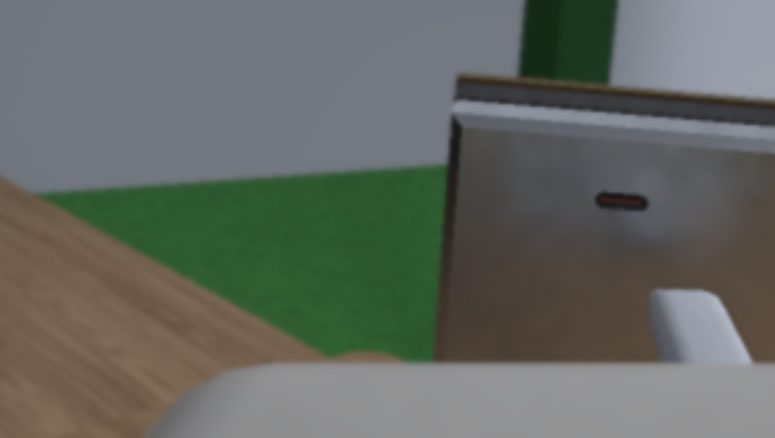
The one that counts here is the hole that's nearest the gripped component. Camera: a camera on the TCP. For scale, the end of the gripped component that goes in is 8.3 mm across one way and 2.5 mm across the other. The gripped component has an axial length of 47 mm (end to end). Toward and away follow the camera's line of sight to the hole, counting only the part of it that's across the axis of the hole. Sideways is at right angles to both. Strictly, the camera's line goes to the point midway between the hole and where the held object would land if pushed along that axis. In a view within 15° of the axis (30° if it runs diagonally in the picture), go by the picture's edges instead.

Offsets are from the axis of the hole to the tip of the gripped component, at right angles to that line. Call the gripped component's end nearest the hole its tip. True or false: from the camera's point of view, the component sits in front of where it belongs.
False
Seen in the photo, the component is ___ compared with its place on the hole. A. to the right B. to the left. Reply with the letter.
A
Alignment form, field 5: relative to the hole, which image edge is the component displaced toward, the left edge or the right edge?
Right edge
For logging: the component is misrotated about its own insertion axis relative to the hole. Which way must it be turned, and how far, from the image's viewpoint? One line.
clockwise 4.8 degrees
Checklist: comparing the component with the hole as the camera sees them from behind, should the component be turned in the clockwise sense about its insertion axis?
Yes
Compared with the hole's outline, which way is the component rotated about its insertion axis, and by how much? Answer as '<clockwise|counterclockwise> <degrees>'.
counterclockwise 4.8
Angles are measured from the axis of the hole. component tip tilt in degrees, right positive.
2.3
